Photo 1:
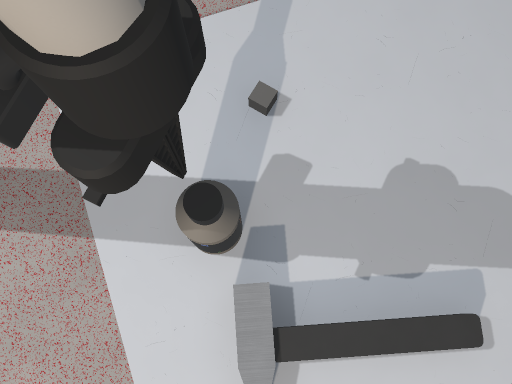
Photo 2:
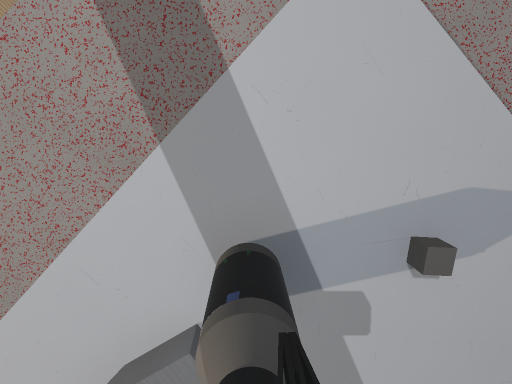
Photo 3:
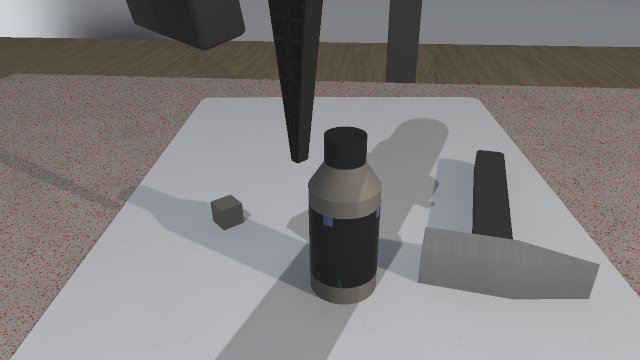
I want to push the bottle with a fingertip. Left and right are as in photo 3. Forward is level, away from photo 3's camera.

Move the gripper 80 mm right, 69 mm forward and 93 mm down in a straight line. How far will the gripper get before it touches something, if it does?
About 15 mm
